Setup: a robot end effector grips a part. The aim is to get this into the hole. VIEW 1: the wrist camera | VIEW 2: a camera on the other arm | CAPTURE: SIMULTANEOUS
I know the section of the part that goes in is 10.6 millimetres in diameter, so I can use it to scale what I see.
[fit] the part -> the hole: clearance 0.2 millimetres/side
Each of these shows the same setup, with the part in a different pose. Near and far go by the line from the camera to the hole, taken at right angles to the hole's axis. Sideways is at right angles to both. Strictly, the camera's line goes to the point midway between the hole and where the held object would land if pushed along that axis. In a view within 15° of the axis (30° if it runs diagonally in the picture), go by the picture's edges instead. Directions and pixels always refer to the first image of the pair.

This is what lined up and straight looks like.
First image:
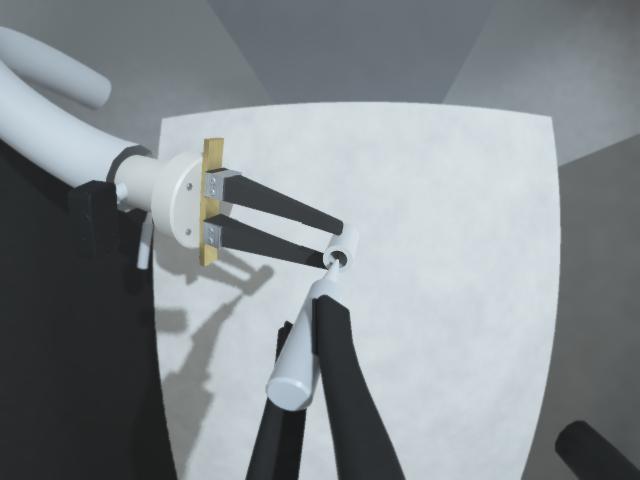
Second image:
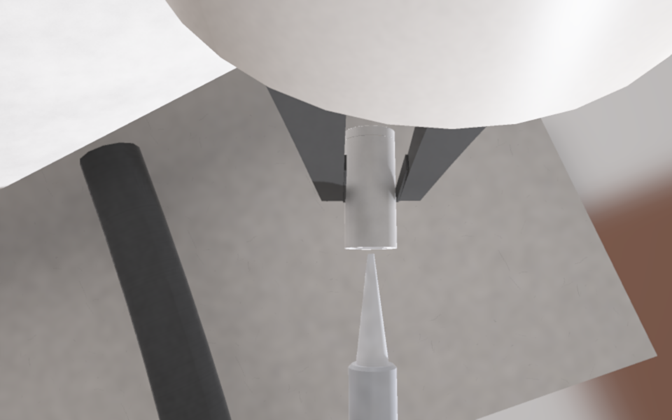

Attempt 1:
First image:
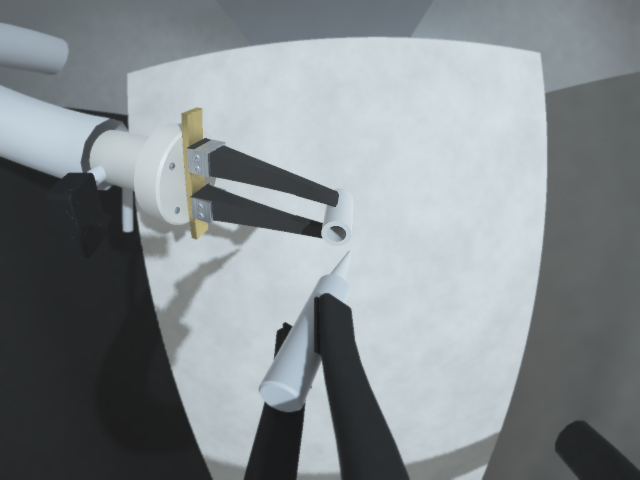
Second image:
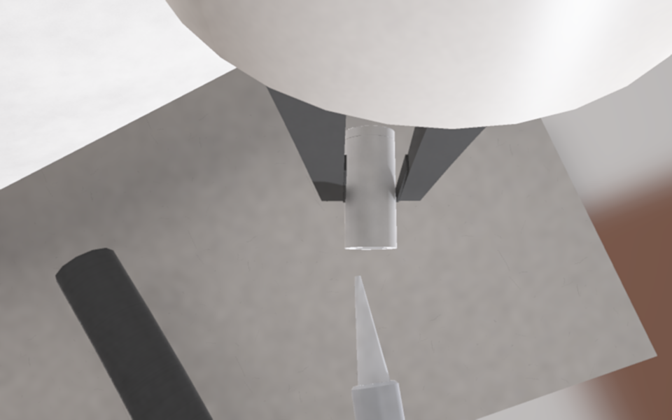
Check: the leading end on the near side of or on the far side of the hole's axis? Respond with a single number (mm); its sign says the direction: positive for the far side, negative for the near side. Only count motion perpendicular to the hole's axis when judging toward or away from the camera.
5.0
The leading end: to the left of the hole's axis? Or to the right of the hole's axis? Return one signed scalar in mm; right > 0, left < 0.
8.2
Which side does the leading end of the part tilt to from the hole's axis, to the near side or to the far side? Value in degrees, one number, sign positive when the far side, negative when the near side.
9
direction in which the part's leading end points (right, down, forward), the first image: [0.29, -0.44, 0.85]

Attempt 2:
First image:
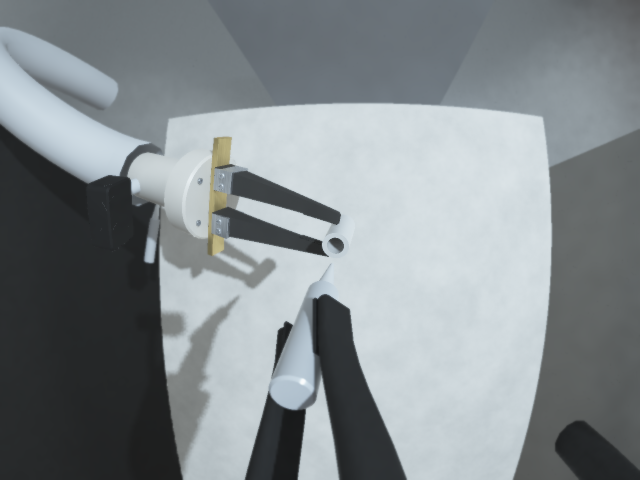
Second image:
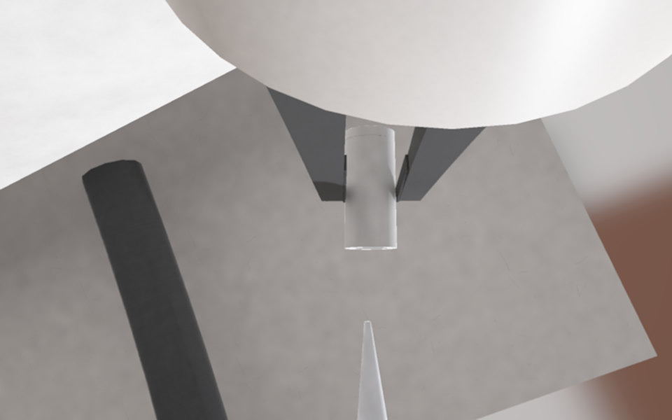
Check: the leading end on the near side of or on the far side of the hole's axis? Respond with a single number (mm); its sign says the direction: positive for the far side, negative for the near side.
0.9
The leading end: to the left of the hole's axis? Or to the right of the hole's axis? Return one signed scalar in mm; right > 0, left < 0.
2.2
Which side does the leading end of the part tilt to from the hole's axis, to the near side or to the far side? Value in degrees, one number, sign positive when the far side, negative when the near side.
3
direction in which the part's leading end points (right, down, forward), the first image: [0.15, -0.35, 0.93]

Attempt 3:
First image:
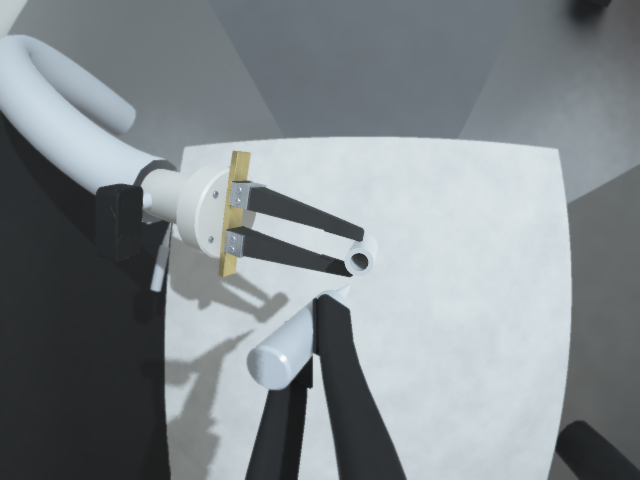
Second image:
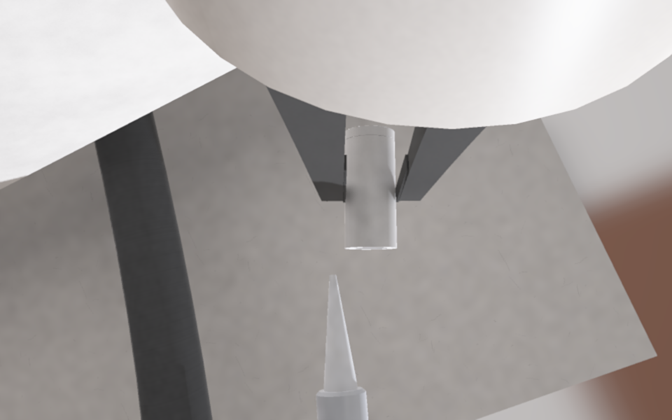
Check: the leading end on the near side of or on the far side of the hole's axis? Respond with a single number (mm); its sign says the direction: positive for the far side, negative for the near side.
12.8
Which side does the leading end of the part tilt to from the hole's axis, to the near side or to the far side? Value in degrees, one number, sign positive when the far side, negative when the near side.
3
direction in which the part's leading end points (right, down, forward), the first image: [0.32, -0.14, 0.94]

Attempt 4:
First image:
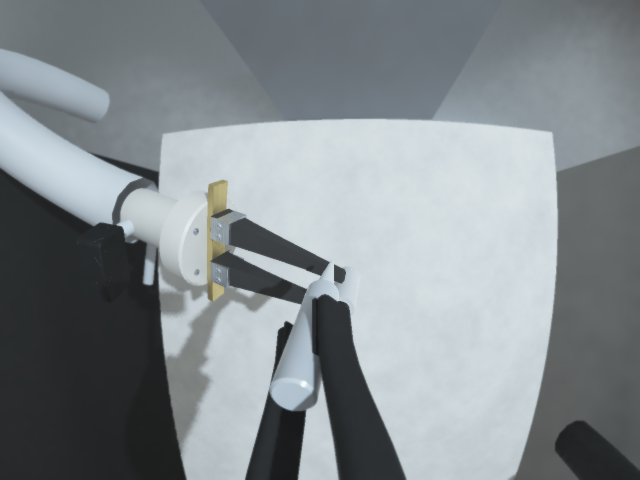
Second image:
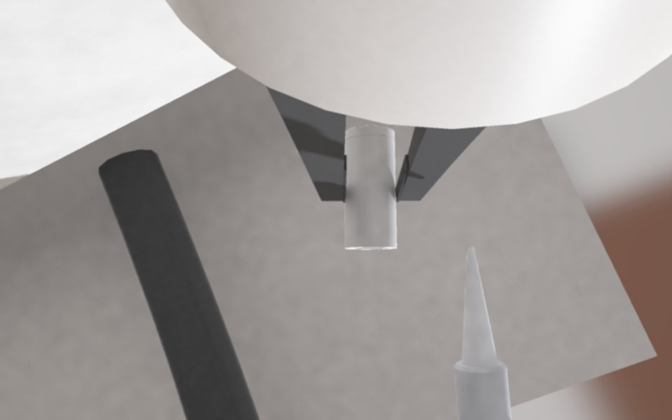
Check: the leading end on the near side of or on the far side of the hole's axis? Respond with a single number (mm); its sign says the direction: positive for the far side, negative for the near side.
-29.4
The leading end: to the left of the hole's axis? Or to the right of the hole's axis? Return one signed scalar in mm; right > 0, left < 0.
-12.4
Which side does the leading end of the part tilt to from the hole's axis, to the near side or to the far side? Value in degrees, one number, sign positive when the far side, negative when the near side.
3
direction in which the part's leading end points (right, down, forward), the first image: [0.15, -0.37, 0.92]
